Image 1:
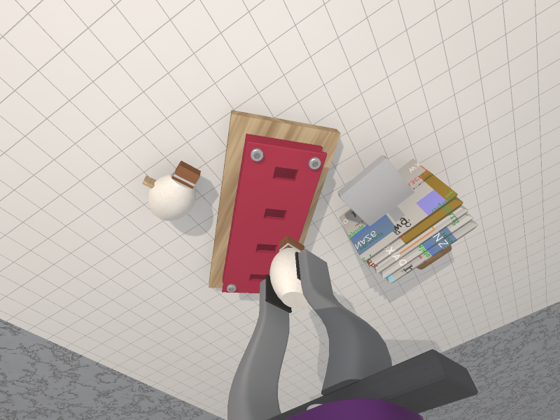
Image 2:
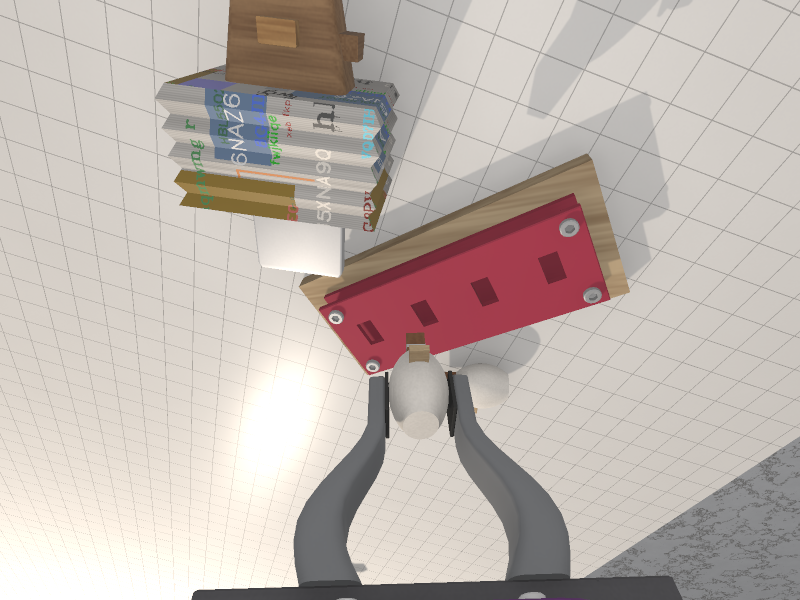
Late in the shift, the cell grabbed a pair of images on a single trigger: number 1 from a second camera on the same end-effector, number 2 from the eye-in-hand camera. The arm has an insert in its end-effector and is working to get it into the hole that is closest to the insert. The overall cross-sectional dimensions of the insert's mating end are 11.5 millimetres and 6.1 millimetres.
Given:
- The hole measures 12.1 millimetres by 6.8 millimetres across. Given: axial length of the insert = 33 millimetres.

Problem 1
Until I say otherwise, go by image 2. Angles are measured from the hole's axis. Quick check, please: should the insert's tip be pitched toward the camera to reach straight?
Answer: No
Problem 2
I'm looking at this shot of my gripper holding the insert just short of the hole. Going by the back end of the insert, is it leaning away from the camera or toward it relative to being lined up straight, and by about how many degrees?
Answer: Away from the camera, 2.1°
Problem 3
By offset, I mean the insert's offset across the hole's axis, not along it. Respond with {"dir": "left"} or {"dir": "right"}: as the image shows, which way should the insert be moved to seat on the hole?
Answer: {"dir": "right"}
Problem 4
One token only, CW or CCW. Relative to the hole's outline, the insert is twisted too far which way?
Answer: CW
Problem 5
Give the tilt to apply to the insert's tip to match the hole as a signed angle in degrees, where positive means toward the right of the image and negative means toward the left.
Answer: +7.9°
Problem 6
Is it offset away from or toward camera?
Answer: Toward
